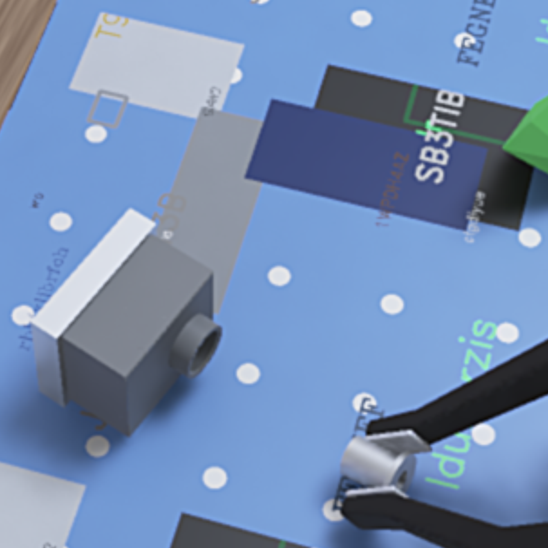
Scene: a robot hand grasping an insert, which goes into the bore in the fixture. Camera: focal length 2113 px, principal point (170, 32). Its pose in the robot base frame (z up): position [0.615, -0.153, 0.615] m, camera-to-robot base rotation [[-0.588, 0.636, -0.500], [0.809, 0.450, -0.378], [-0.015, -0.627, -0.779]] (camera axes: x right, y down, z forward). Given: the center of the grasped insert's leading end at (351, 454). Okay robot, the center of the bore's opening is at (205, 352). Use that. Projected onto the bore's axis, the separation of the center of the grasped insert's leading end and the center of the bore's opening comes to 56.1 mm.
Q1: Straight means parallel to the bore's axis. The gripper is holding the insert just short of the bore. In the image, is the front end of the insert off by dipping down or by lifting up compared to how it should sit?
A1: down

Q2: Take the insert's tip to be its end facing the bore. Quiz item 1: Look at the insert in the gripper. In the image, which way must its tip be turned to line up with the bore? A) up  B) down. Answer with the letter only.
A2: A

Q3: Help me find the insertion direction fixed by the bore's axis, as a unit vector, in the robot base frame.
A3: [0.00, -1.00, 0.00]

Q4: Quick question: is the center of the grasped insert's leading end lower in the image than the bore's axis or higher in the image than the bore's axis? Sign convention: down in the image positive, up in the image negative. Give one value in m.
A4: 0.0031

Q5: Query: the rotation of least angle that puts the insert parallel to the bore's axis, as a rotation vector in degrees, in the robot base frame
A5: [-9, 0, -1]

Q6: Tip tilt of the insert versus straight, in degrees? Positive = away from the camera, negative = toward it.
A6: +8°

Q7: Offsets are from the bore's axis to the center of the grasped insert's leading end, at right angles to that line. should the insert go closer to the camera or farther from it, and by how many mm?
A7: closer to the camera, 7.3 mm

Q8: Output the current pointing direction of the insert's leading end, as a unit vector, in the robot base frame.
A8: [0.01, -0.99, -0.16]

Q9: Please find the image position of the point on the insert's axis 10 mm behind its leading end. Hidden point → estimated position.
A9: (378, 468)

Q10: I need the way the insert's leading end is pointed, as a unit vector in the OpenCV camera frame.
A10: [-0.81, -0.34, 0.49]

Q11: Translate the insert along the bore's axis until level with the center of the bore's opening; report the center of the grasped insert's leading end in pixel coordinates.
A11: (205, 364)

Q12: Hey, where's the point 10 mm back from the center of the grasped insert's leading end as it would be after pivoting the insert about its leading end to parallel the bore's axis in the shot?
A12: (378, 471)
